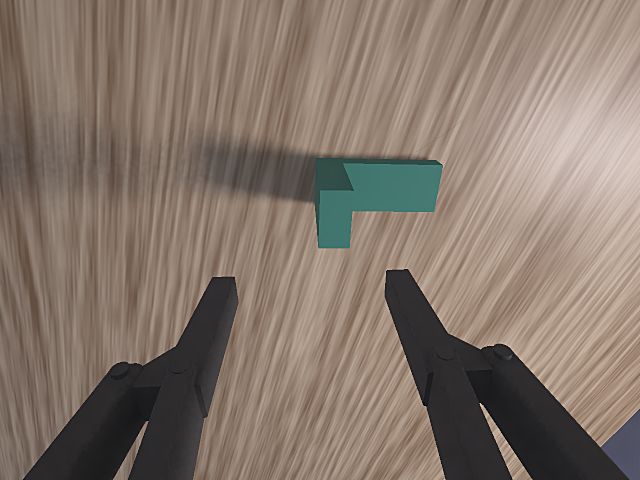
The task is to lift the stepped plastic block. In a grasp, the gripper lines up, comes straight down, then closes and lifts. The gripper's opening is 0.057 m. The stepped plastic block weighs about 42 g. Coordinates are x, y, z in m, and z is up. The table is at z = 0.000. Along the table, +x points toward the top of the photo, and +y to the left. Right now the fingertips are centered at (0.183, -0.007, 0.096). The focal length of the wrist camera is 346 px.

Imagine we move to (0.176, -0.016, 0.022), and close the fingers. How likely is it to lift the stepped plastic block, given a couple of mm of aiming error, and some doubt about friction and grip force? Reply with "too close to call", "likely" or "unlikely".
too close to call

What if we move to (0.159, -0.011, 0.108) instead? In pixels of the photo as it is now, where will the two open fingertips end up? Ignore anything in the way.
(249, 361) and (397, 354)

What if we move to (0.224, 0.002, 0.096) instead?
(197, 187) and (370, 181)
